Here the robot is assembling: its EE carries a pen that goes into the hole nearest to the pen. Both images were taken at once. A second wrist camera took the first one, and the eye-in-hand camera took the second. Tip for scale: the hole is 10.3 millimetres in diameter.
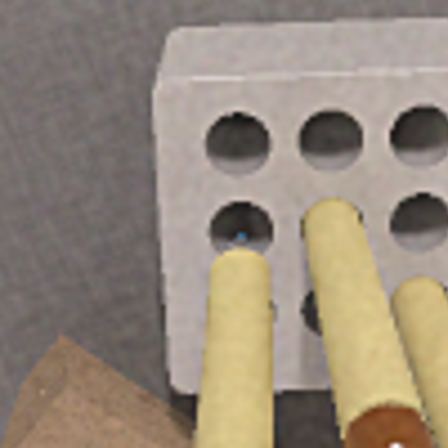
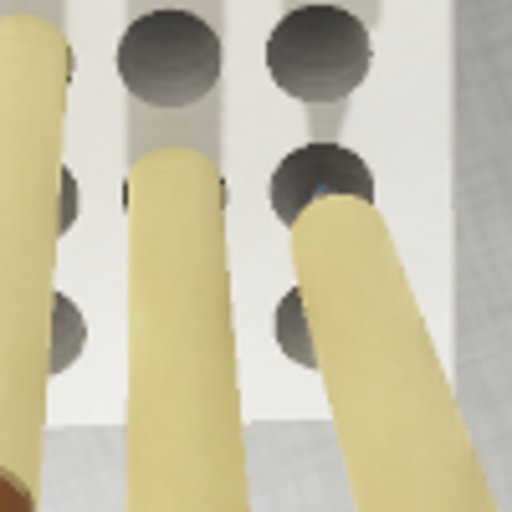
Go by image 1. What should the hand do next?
Tilt the pen's rear end 2.1° right and 7.9° to the near side, pivoting on its leading end. Then slide it straight in.
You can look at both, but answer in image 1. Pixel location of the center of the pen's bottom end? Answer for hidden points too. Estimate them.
(241, 234)
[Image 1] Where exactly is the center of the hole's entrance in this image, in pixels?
(241, 231)
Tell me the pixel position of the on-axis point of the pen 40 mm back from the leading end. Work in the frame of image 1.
(236, 390)
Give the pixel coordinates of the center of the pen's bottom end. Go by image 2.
(321, 188)
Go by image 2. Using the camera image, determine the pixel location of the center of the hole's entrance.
(322, 191)
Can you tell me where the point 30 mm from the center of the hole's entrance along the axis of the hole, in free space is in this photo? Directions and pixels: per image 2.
(358, 390)
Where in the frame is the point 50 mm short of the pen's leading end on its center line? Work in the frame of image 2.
(415, 478)
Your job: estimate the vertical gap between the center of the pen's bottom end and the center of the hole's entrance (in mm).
0 mm
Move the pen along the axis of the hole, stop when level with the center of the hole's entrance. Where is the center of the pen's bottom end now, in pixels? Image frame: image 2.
(321, 187)
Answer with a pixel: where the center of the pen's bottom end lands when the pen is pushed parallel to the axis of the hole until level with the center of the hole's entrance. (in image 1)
(241, 234)
